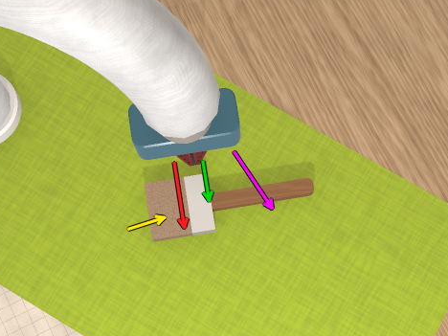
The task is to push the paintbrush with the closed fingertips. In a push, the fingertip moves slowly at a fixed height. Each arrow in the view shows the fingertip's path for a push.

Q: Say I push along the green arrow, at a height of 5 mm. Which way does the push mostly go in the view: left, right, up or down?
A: down

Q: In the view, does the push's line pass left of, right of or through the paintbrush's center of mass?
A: Through it

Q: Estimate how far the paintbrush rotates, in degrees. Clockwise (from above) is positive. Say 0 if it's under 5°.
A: 0
